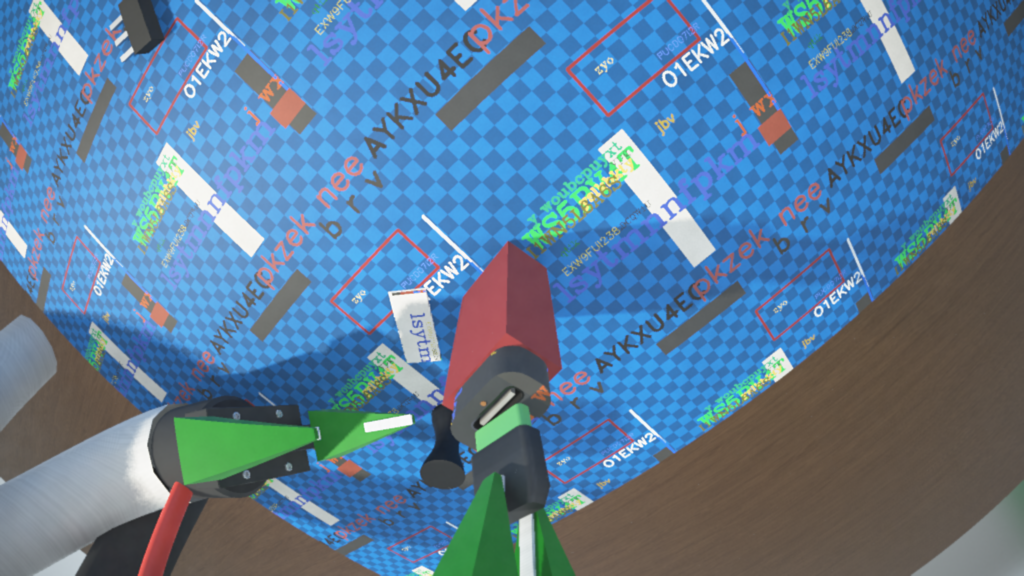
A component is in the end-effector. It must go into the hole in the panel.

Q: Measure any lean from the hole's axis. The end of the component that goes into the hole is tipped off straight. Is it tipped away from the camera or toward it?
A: toward

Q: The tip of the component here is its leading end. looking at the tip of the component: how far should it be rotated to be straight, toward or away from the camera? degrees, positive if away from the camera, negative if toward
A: +13°

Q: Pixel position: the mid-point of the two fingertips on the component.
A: [512, 487]

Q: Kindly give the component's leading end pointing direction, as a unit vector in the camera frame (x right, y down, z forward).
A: [-0.12, -0.64, 0.76]

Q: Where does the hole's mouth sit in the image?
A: [496, 410]

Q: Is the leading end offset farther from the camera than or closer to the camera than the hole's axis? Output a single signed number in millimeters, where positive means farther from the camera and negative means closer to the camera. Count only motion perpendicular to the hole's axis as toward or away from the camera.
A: +2

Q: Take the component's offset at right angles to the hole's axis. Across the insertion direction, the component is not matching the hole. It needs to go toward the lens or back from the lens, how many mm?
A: Toward the lens, 2 mm.

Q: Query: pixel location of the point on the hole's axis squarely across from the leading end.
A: [496, 417]

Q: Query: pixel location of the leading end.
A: [501, 420]

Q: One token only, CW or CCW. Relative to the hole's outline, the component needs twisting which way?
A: CCW

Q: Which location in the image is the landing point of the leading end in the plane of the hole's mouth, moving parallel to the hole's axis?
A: [501, 414]

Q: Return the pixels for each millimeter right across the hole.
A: 2.8

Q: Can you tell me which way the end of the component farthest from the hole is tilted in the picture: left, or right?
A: Right

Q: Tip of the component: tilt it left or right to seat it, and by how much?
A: Right by 8°

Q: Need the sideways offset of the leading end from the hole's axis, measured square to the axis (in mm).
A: 2 mm
